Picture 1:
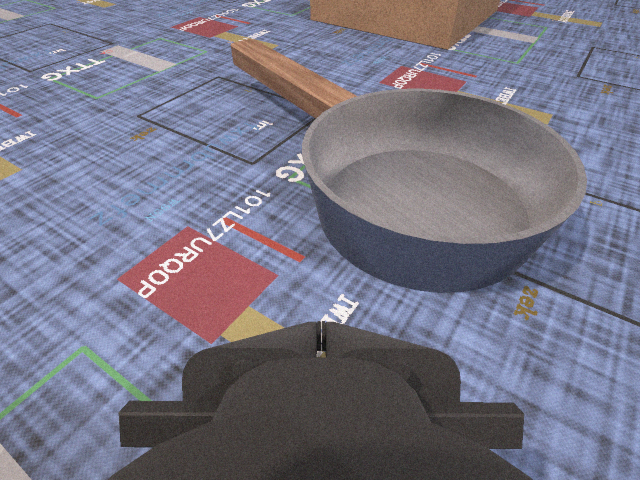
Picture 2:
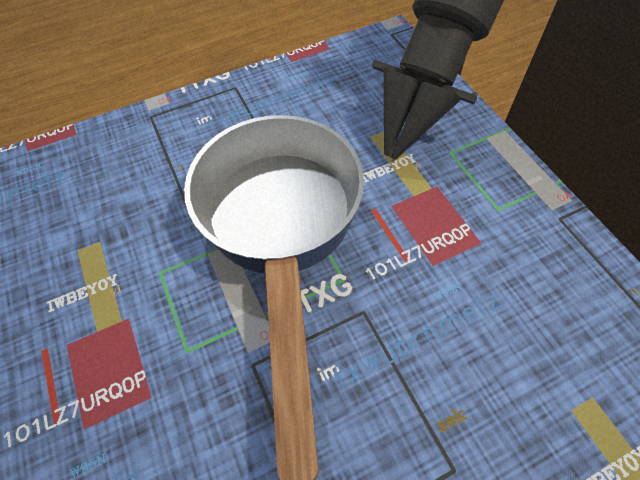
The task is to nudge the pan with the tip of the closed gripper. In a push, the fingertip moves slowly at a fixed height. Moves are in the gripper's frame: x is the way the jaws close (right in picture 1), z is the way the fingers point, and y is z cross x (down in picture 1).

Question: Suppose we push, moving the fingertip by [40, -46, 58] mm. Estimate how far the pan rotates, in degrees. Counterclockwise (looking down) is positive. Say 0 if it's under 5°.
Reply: 0

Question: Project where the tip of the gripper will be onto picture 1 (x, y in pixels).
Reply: [398, 207]

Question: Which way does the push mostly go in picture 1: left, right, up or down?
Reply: up

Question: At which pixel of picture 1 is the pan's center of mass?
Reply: [411, 178]
